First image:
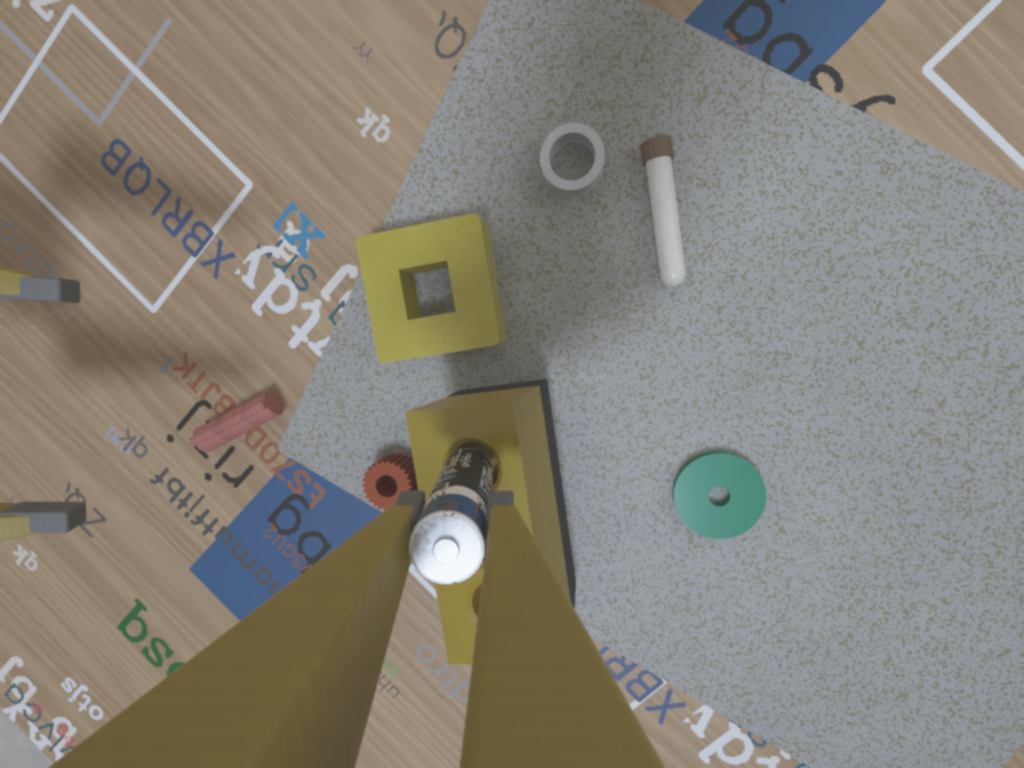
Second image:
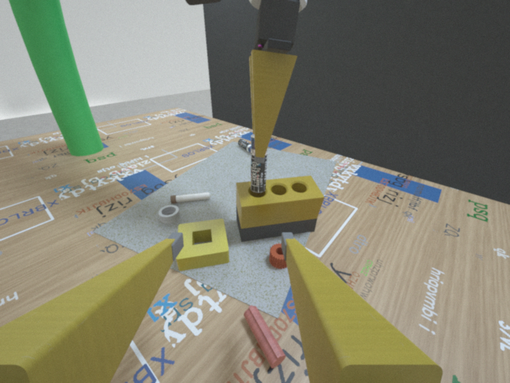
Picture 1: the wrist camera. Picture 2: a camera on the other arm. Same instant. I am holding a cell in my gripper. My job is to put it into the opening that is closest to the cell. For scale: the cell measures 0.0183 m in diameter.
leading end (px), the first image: (468, 472)
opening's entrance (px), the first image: (471, 469)
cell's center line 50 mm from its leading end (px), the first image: (453, 525)
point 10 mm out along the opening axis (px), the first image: (461, 477)
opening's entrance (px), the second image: (257, 190)
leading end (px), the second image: (258, 189)
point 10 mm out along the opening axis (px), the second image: (258, 184)
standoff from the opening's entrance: 3 mm
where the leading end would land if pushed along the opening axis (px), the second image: (258, 191)
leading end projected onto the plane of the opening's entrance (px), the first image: (471, 470)
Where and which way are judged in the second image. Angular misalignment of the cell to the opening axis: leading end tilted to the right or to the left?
right
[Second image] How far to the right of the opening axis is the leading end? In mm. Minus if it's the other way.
0
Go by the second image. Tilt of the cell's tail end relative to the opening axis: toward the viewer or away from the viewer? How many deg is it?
away, 17 degrees
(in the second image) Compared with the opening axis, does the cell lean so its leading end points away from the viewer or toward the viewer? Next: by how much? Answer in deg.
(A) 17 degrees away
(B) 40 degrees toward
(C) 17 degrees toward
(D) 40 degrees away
C
